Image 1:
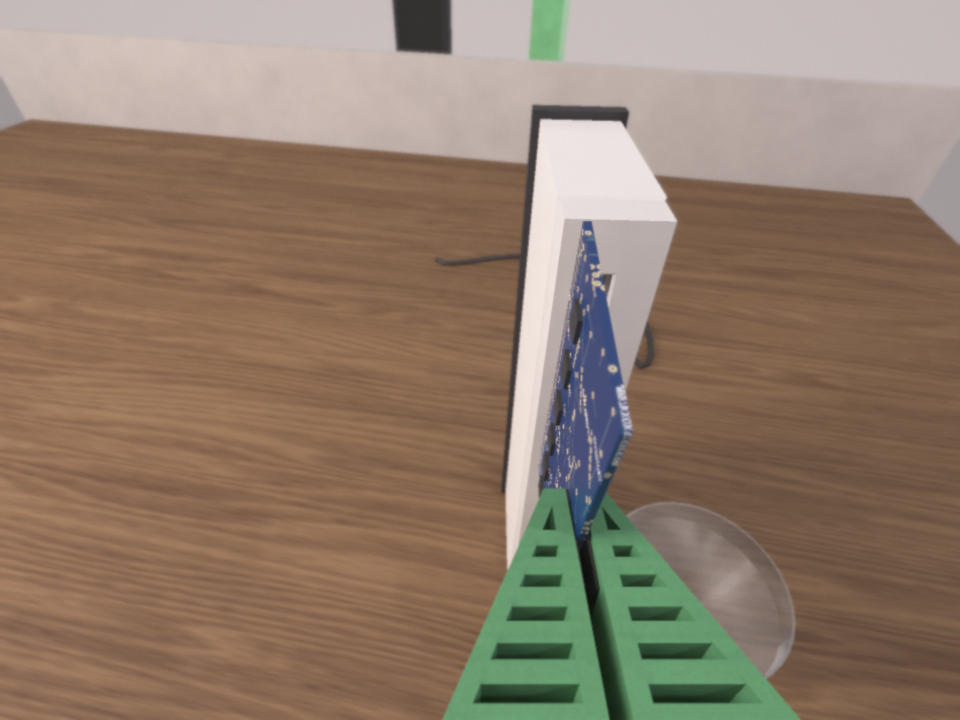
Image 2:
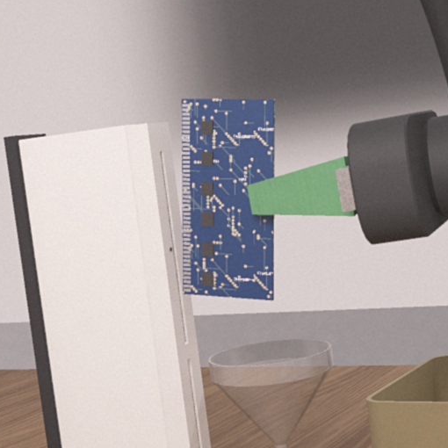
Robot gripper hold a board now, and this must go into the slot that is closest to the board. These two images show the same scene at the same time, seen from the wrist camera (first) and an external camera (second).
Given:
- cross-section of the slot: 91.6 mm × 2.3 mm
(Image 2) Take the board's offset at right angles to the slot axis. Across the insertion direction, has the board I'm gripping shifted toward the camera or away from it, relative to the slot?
It has shifted toward the camera.

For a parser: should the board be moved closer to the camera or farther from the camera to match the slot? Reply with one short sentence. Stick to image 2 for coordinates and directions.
It should be moved farther from the camera.

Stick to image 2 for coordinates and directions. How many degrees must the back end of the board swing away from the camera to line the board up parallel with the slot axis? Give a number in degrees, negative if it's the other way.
0

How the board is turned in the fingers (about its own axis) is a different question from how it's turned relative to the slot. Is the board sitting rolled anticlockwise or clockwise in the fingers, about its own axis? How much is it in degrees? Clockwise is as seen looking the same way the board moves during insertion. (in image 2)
0°

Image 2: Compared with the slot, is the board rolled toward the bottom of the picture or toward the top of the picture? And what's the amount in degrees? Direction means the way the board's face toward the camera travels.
Down, 1°

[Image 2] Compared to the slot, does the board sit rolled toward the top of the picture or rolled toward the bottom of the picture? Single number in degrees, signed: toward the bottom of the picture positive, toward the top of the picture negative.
1

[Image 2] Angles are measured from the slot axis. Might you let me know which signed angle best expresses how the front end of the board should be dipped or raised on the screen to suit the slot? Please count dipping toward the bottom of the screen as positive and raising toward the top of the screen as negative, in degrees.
+8°

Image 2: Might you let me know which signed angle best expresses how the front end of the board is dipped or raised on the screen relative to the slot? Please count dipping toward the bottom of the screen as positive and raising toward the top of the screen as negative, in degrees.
-8°
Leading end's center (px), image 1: (557, 375)
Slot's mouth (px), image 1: (579, 405)
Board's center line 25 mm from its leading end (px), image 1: (565, 465)
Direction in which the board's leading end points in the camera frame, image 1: [0.03, -0.77, 0.64]
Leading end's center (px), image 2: (182, 197)
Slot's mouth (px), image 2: (174, 248)
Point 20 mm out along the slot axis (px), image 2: (213, 244)
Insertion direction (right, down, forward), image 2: [-0.93, 0.09, 0.36]
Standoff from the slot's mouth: 12.3 mm
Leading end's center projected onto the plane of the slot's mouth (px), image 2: (158, 200)
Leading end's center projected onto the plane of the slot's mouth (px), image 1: (553, 343)

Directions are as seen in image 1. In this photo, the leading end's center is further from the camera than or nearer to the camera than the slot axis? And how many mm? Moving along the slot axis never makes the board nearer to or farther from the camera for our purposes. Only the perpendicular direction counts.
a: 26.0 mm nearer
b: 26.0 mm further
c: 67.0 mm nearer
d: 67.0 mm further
a

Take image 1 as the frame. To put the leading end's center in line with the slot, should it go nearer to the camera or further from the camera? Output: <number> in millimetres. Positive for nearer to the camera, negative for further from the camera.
-26.0
